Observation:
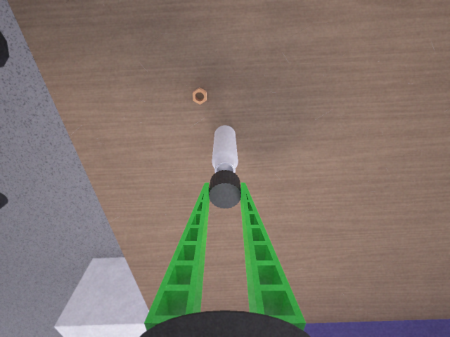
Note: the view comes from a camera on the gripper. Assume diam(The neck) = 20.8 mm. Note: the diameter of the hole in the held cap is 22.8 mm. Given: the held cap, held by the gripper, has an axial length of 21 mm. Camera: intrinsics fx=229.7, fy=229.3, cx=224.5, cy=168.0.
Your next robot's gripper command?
It's lined up and straight, so push it straight on.
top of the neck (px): [225, 171]
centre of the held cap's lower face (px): [225, 182]
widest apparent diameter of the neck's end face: 20 px
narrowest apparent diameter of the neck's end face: 16 px
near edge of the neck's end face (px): [224, 162]
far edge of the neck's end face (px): [225, 179]
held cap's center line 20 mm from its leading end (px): [225, 195]
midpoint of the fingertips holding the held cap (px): [224, 190]
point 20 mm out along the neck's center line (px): [225, 182]
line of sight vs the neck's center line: 32.6°
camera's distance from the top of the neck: 23.4 cm
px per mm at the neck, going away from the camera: 0.8
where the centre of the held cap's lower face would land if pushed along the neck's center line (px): [225, 170]
